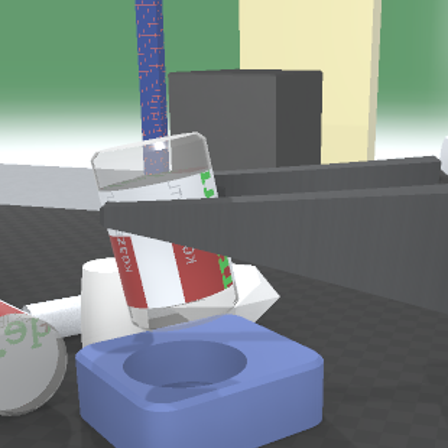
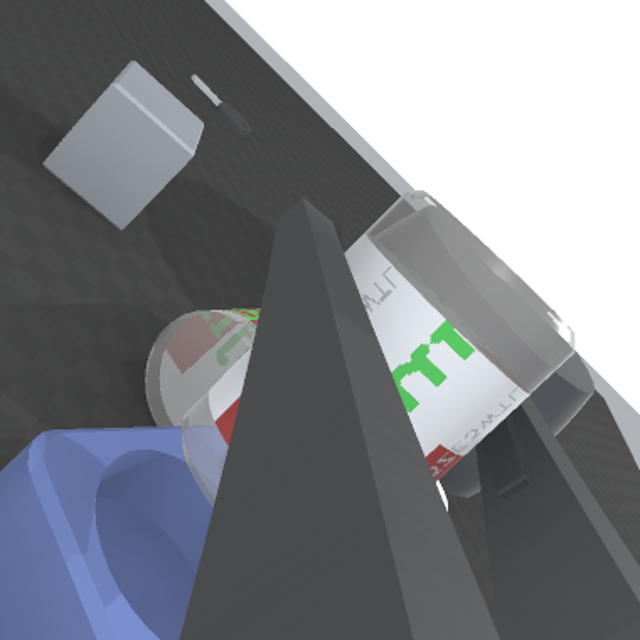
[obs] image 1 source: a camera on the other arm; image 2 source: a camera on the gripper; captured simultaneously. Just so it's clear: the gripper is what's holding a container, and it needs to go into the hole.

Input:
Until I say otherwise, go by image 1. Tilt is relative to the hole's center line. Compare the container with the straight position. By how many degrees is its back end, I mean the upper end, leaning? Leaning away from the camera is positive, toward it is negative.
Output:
+3°
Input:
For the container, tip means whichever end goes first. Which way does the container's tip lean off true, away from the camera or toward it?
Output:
Toward
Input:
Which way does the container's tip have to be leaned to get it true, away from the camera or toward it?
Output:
Away
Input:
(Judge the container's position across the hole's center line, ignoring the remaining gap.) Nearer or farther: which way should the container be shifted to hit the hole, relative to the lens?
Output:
Farther
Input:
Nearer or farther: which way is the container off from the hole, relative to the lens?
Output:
Nearer
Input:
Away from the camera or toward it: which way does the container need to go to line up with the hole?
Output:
away
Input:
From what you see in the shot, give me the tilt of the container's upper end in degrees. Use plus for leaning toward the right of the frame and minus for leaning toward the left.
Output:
-10°
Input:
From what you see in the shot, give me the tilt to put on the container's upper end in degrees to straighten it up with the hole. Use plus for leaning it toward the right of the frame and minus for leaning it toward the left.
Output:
10°
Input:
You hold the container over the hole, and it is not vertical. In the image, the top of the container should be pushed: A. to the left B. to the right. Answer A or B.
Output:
B
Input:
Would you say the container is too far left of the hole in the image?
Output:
No
